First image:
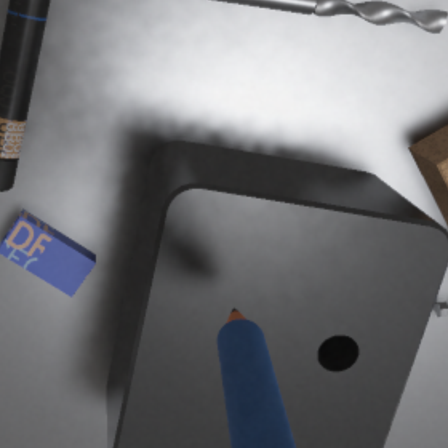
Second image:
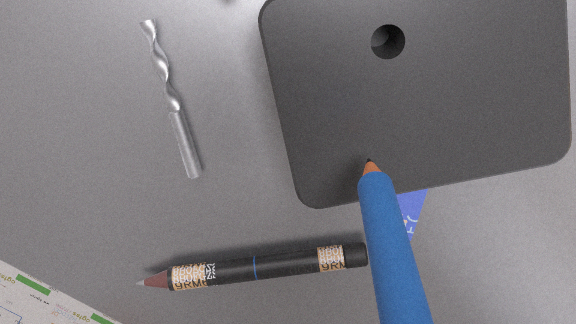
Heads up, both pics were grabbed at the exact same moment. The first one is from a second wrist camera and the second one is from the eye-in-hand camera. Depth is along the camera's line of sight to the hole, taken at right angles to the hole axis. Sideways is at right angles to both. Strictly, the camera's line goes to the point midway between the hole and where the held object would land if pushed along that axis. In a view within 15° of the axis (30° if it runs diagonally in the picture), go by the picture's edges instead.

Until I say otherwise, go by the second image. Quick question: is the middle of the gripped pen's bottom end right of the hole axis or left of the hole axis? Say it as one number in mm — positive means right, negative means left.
-6.1

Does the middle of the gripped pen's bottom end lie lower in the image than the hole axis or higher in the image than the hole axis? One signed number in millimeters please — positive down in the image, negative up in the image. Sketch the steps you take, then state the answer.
Leading end at (368, 159), hole at (387, 41)
Gap along the axis ≈ 12.7 mm
Pushed straight in, it lands at (363, 147)
Its miss has a component of 105.4 px down in the image
Scale that way ≈ 2.94 px/mm
Offset = 105.4 / 2.94 = 35.9 mm
Final answer: 35.9

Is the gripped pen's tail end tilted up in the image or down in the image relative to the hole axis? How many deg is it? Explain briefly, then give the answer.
Leading end at (368, 159)
50 mm back along its center line: (389, 249)
If it were straight, that would be at (396, 230)
The difference has a component of 19.8 px down in the image
At about 3.72 px/mm, that's 19.8 / 3.72 = 5.3 mm
Its tail end leans asin(5.3 / 50) = 6° that way, so its leading end points up in the image
Final answer: 6° down

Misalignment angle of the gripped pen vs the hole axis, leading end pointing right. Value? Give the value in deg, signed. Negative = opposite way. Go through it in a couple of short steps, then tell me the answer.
Leading end at (368, 159)
50 mm back along its center line: (389, 249)
If it were straight, that would be at (396, 230)
The difference has a component of 5.4 px left
At about 4.17 px/mm, that's 5.4 / 4.17 = 1.3 mm
Its tail end leans asin(1.3 / 50) = 1° that way, so its leading end points right
Final answer: 1

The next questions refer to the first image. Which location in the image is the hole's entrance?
(338, 353)

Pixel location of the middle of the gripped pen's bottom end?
(234, 310)

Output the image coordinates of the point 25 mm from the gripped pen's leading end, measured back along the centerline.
(243, 353)

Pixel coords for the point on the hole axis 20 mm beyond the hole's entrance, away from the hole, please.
(362, 393)

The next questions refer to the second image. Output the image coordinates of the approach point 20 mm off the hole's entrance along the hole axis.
(399, 51)

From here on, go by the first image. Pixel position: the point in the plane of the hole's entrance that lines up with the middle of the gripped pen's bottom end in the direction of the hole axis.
(226, 289)

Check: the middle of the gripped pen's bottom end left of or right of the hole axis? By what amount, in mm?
18.4 mm left

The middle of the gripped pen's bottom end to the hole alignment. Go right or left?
Right

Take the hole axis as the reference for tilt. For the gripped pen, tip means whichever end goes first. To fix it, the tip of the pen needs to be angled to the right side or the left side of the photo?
It needs to be angled to the left side.

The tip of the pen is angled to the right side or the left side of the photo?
It is angled to the right side.
